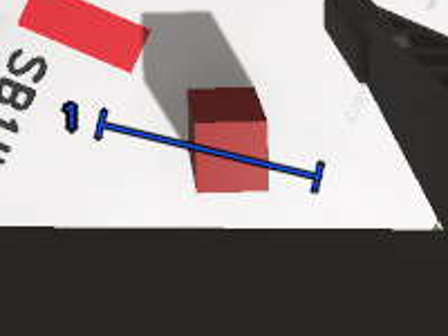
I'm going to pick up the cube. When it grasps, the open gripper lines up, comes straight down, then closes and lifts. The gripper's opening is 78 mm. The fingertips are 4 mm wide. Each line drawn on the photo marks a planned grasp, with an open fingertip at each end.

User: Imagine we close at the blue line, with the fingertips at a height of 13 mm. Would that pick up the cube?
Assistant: Yes.
